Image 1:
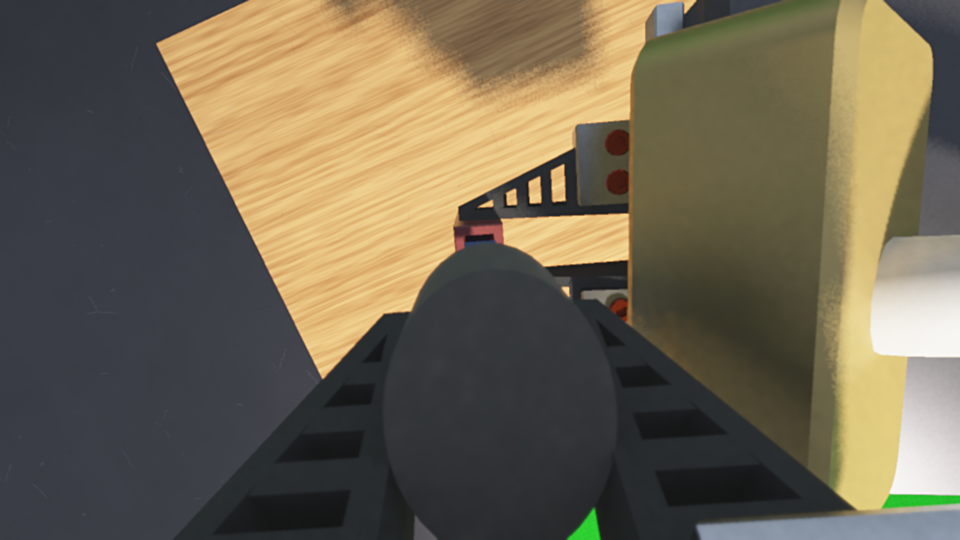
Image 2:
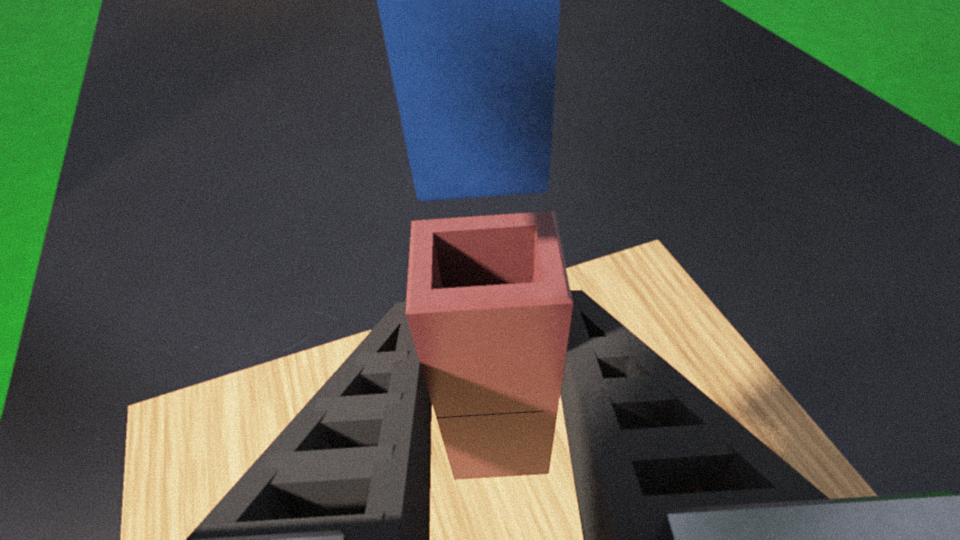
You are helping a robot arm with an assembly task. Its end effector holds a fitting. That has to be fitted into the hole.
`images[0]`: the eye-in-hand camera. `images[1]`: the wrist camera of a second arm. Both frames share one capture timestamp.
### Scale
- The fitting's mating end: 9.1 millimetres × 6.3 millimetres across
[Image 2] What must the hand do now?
It's lined up and straight, so slide it straight in.

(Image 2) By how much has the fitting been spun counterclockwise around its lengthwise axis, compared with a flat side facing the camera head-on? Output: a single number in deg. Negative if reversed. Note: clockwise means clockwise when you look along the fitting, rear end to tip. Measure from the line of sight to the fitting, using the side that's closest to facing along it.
-0.1

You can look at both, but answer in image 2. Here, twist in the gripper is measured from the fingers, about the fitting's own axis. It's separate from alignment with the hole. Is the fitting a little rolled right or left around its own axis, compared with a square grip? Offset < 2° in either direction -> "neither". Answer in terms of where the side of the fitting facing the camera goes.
neither

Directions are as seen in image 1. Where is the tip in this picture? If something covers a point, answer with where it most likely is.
[481, 263]

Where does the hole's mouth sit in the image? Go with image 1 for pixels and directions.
[480, 256]

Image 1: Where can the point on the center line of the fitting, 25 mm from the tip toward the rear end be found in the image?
[485, 293]

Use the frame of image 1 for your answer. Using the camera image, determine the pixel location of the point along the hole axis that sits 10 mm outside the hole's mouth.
[481, 264]

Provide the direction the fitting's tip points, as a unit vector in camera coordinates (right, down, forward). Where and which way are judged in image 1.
[-0.02, -0.19, 0.98]

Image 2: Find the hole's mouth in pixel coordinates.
[485, 255]

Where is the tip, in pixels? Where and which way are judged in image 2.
[481, 169]

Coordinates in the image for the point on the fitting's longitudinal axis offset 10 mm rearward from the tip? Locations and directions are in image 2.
[471, 34]

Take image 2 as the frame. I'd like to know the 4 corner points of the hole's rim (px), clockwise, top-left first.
[432, 232], [535, 225], [544, 281], [431, 289]

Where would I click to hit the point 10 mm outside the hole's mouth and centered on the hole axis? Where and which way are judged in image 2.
[479, 165]

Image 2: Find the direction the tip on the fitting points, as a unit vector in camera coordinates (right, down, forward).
[0.06, 0.64, 0.76]

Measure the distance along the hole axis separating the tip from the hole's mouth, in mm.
9.7

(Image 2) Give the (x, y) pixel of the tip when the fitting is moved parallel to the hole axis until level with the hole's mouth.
[487, 256]

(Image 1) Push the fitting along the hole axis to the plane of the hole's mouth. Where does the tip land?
[480, 255]

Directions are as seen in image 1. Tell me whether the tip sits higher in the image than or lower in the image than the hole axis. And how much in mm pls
0.1 mm higher
